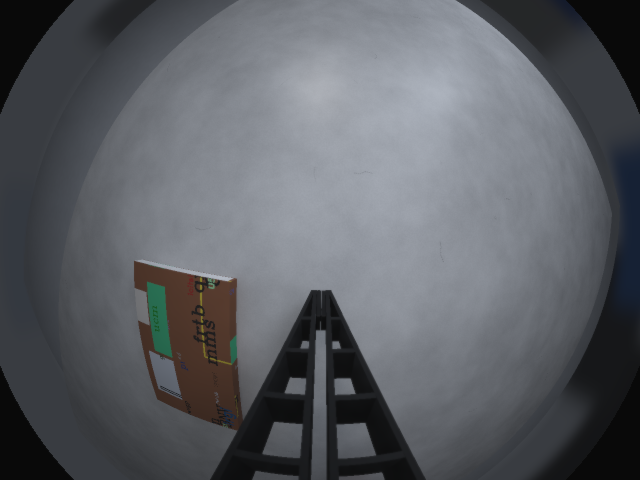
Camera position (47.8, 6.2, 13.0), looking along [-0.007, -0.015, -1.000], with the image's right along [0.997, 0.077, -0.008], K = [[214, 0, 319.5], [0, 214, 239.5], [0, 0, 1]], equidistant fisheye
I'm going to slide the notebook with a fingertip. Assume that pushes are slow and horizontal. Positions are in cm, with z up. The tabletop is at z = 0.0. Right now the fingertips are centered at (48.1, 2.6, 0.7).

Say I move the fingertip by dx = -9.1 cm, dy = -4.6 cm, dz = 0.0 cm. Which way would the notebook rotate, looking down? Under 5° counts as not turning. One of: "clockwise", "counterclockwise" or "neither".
counterclockwise

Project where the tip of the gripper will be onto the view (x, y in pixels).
(191, 339)

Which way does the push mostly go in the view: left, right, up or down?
left

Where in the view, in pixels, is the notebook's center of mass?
(184, 354)

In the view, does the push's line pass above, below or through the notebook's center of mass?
Above it
